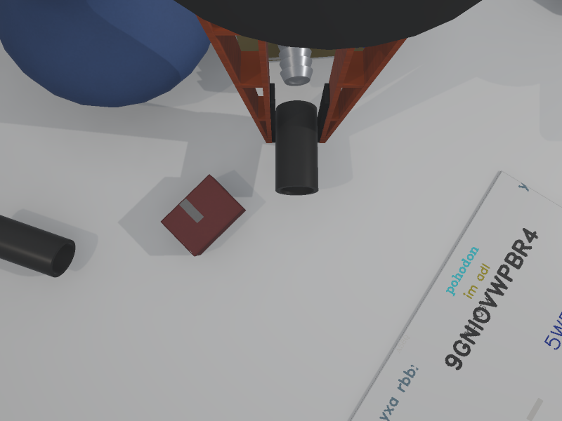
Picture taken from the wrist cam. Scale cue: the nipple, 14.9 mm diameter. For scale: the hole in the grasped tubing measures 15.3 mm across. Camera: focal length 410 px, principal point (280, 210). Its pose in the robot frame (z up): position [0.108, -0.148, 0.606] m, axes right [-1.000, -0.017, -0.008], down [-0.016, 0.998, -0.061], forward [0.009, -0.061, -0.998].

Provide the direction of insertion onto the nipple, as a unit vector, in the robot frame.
[0.09, -1.00, 0.00]
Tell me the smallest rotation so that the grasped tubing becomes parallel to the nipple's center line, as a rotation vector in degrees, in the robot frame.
[-7, -1, 4]
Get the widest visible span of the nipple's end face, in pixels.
26
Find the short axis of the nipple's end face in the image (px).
10
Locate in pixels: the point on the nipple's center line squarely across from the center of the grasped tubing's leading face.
(299, 107)
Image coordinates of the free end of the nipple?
(297, 81)
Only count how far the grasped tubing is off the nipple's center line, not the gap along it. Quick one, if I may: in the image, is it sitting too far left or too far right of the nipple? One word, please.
left
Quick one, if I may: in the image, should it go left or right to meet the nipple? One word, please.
right
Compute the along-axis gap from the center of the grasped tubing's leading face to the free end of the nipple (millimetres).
12.3
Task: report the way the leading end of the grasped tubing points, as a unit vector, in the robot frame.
[0.02, -0.99, -0.12]
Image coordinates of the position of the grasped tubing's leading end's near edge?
(295, 100)
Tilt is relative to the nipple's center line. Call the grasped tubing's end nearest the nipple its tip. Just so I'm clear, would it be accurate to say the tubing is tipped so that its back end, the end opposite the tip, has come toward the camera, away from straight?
Yes
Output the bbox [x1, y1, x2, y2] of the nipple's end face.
[284, 76, 310, 86]
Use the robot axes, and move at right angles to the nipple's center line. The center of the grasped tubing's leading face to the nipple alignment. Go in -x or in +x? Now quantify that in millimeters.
1.3 mm -x
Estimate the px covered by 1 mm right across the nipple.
2.2
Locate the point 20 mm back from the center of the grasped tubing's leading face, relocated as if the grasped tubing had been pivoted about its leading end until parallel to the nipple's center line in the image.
(299, 152)
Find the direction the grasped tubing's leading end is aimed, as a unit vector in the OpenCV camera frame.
[0.00, -0.98, 0.18]
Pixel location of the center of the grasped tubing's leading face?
(296, 109)
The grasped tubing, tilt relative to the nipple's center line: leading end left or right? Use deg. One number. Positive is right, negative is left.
4
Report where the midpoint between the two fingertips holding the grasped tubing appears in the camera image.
(295, 135)
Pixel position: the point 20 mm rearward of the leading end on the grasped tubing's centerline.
(296, 151)
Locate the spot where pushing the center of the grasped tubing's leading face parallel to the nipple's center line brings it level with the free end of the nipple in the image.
(294, 82)
